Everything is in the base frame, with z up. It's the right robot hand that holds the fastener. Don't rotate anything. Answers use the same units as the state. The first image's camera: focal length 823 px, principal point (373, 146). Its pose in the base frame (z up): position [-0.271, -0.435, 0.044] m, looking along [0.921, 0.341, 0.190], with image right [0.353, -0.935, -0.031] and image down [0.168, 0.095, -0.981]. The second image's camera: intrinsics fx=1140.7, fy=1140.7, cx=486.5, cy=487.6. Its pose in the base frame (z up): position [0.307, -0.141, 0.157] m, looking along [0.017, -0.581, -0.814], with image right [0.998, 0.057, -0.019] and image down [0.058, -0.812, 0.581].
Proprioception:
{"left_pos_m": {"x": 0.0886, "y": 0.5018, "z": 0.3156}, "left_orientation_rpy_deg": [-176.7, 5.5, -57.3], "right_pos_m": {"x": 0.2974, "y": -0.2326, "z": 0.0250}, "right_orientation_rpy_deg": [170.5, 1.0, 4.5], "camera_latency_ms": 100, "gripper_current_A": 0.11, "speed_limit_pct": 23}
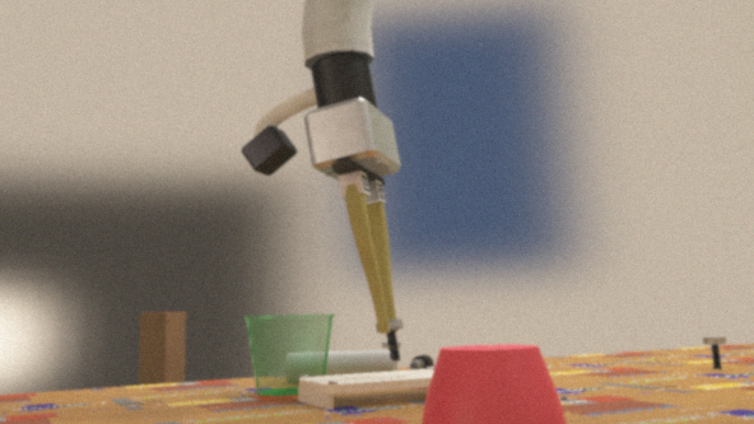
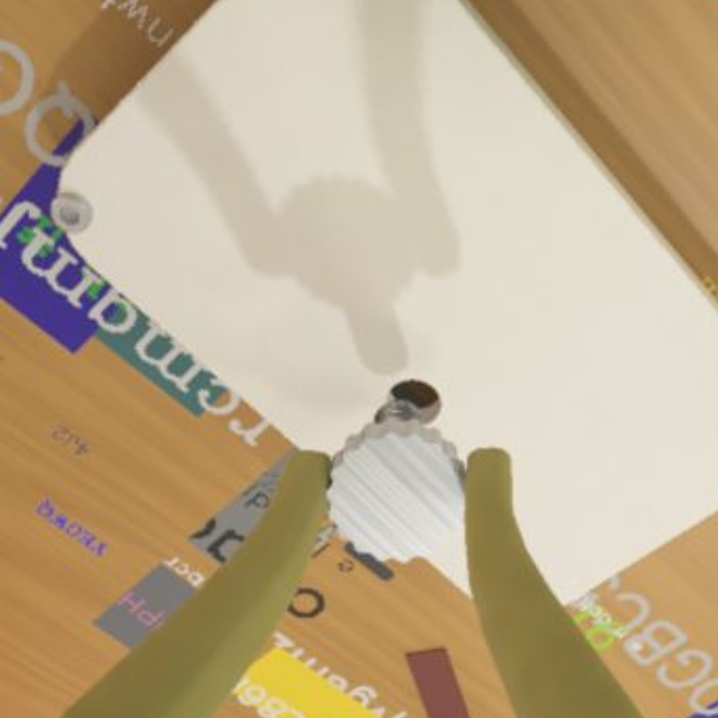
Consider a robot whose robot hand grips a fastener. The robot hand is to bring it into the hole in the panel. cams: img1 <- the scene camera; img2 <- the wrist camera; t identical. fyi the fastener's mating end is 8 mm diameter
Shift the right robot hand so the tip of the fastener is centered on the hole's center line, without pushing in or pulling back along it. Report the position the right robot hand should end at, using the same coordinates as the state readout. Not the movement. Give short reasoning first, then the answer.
Now at {"x": 0.2974, "y": -0.2326, "z": 0.0250}
Move by {"x": 0.0017, "y": -0.0027, "z": 0.0000}
x: 0.2974 + 0.0017 = 0.2991
y: -0.2326 - 0.0027 = -0.2353
z: 0.0250 + 0.0000 = 0.0250
=> {"x": 0.2991, "y": -0.2353, "z": 0.0250}

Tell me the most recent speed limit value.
23%
